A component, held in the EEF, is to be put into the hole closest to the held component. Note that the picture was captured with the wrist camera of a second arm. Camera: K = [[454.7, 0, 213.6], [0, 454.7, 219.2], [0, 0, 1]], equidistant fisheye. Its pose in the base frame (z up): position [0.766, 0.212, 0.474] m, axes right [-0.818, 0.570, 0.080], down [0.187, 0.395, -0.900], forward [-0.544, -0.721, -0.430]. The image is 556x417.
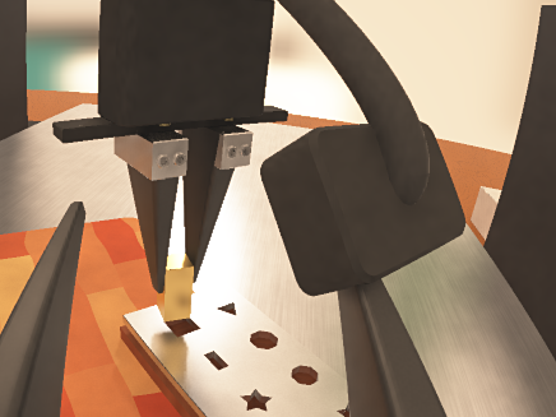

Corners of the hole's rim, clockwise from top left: x=163, y=321, x=186, y=313, x=201, y=328, x=177, y=337
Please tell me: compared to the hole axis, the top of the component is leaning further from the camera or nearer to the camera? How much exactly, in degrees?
0.0 degrees
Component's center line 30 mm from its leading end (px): x=175, y=267
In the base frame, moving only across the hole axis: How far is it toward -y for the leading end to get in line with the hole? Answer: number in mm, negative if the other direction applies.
-4
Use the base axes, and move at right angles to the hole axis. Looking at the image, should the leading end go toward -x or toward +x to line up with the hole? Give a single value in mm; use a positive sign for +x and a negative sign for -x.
-4
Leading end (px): x=173, y=312
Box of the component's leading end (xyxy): [156, 302, 190, 322]
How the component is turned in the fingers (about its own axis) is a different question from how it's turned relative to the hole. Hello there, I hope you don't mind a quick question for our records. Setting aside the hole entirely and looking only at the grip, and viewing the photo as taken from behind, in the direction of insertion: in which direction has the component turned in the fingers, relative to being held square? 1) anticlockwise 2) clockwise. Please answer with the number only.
2
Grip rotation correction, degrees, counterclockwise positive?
+14.0°
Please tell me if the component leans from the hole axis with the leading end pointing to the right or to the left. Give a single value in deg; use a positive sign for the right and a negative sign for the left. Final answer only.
0.0
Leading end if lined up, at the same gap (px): x=182, y=314
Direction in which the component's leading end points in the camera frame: [-0.08, 0.90, 0.43]
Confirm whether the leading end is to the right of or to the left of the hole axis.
Left
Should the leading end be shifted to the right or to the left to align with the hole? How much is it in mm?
Right, 5 mm
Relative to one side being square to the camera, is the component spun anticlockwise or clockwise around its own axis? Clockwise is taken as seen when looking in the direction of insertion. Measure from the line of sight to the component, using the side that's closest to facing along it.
Anticlockwise
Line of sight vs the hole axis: 51.0 degrees
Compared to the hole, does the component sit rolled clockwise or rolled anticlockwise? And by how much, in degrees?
Clockwise, 14.0 degrees
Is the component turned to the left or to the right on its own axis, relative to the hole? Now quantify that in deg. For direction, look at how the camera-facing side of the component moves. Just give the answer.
Left, 14.0 degrees
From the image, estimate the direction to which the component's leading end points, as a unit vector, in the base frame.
[0.00, 0.00, -1.00]
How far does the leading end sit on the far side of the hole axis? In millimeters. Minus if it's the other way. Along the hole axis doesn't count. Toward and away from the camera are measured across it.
2
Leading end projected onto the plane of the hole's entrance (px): x=173, y=322
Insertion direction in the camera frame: [-0.08, 0.90, 0.43]
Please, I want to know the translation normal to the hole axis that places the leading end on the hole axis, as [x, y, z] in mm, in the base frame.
[-3.7, 4.3, 0.0]
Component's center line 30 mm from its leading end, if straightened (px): x=175, y=267
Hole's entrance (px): x=182, y=325
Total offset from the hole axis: 6 mm
